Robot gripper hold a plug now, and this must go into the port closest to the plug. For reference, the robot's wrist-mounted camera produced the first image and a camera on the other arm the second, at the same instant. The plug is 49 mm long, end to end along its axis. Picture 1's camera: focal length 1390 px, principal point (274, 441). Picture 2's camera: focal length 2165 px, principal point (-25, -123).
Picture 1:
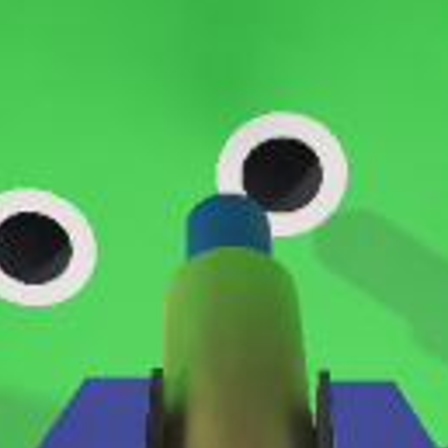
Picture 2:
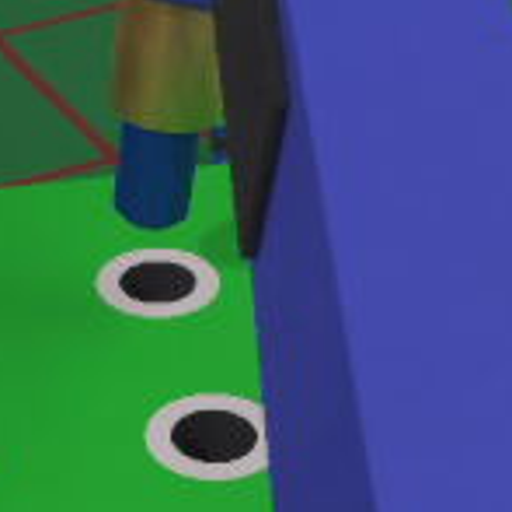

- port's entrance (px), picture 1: (281, 175)
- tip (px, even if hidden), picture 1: (227, 222)
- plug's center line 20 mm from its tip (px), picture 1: (233, 342)
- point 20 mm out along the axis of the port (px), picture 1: (291, 255)
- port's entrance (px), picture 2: (157, 282)
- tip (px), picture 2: (149, 215)
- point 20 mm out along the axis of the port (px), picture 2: (154, 128)
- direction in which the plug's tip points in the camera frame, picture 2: [-0.09, 0.92, 0.39]
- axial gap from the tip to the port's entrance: 12.4 mm
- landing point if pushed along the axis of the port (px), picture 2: (151, 312)
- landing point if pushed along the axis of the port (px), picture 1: (226, 175)
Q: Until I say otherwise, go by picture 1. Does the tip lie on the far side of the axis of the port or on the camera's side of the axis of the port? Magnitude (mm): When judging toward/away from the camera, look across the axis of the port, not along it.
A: 0.5 mm to the camera's side
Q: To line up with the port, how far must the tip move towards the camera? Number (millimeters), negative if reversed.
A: -0.5
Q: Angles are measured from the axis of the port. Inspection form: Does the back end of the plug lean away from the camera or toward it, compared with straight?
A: The back end leans 8° away from the camera.
